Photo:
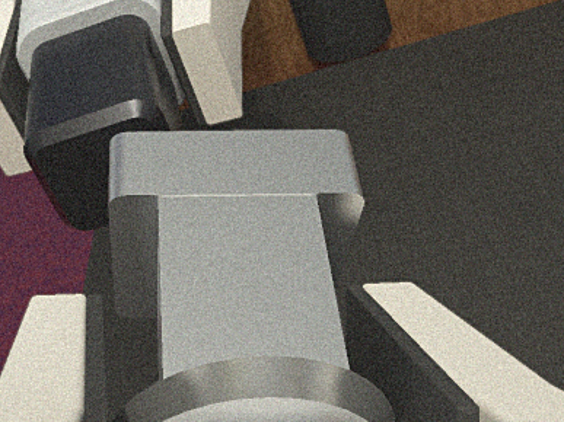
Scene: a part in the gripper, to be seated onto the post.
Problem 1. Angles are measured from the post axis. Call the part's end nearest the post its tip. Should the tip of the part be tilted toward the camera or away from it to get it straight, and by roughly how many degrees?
Away from the camera, 12°

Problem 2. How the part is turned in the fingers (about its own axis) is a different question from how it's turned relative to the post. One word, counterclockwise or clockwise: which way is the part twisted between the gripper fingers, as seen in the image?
counterclockwise

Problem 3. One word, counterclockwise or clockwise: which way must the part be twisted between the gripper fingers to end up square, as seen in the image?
clockwise

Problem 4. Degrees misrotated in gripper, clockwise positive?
-2°

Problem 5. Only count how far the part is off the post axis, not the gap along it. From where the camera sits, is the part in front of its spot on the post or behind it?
in front

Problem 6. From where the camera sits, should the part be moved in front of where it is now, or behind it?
behind

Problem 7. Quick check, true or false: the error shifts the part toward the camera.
True

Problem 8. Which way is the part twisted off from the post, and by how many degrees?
Clockwise, 19°

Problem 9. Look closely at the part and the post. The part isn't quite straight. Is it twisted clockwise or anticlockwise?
clockwise

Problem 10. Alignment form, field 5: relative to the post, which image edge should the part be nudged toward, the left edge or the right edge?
Left edge

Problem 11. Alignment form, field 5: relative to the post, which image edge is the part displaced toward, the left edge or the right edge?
Right edge

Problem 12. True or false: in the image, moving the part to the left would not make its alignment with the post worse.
True

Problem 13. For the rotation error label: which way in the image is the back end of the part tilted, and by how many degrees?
Left, 5°
